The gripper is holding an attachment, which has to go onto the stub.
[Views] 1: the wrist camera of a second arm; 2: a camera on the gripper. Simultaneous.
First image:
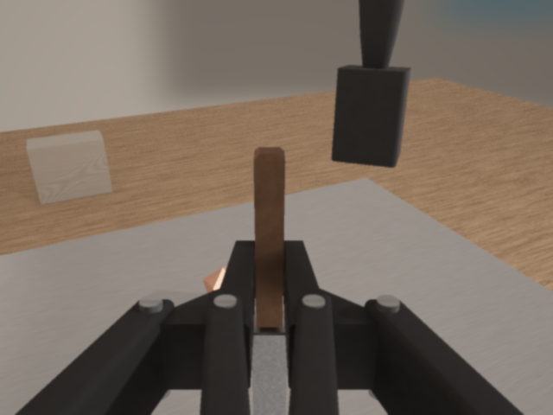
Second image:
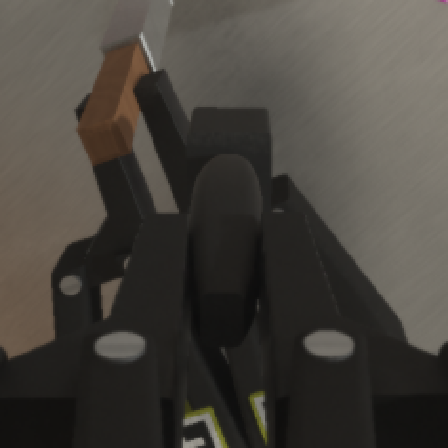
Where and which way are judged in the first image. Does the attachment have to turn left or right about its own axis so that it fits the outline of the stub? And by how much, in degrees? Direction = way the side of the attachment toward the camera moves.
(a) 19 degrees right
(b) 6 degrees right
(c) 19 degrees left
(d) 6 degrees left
a
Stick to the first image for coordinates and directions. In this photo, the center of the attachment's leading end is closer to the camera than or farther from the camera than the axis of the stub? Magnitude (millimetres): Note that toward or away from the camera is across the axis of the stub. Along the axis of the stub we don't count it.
5 mm closer
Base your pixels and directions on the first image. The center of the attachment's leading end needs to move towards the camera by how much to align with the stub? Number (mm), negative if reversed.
-5
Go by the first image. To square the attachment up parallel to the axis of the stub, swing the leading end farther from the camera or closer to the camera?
farther
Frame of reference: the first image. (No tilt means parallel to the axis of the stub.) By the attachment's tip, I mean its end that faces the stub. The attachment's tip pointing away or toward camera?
toward
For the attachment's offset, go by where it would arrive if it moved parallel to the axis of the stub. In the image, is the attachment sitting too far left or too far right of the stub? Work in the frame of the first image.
Right
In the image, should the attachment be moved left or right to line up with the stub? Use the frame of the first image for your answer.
Left
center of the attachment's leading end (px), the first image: [366, 157]
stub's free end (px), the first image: [269, 150]
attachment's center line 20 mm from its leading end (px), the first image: [375, 68]
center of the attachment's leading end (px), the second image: [230, 144]
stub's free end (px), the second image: [102, 144]
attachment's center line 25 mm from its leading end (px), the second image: [228, 182]
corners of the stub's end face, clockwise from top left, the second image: [84, 136], [110, 128], [120, 151], [95, 160]
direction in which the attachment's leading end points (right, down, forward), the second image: [-0.02, -0.25, 0.97]
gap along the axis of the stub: 1 mm
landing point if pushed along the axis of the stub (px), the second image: [230, 142]
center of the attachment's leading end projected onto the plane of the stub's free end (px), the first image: [366, 161]
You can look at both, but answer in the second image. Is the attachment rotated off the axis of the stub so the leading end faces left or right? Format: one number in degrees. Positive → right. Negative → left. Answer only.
2
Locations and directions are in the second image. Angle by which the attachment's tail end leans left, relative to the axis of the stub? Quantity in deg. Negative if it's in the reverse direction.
2
